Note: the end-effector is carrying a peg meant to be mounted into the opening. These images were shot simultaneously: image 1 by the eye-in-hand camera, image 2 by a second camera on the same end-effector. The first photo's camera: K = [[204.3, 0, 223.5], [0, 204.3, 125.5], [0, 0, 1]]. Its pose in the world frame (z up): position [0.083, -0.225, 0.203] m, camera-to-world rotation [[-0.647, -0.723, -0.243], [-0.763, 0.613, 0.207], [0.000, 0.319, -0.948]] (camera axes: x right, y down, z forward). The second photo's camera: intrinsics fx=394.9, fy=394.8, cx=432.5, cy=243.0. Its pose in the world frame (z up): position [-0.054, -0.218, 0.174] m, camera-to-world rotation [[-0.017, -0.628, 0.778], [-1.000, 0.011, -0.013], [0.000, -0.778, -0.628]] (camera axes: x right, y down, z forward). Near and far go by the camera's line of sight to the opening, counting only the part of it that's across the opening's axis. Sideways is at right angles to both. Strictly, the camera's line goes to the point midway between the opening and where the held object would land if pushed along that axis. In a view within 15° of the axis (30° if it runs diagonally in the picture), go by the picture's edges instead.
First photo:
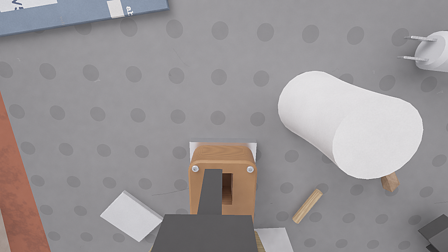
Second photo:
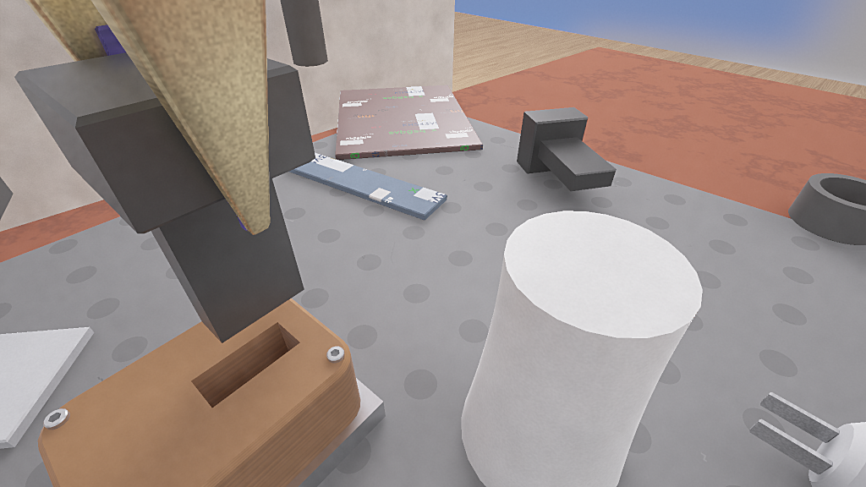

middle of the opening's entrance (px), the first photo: (224, 189)
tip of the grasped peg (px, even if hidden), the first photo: (213, 185)
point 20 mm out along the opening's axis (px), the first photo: (224, 208)
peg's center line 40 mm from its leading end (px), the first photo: (209, 235)
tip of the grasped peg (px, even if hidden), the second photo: (256, 306)
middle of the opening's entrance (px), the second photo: (248, 360)
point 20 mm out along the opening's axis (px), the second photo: (224, 314)
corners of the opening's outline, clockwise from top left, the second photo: (190, 381), (277, 322), (300, 342), (212, 408)
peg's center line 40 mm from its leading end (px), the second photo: (207, 189)
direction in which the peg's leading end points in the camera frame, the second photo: [0.00, 0.78, 0.63]
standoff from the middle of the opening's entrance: 9.4 mm
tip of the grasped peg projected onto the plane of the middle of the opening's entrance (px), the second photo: (264, 327)
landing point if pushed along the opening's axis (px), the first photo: (214, 177)
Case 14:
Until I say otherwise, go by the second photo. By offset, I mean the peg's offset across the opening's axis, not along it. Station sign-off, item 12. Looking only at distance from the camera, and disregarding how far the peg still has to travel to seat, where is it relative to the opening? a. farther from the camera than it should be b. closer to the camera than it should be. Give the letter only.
a
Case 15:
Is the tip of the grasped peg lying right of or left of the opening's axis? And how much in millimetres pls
right, 7.7 mm
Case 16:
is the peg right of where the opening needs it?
yes
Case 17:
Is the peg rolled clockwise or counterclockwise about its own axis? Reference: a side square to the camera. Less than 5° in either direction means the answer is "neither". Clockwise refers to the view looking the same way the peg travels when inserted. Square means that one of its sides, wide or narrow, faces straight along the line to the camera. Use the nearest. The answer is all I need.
counterclockwise
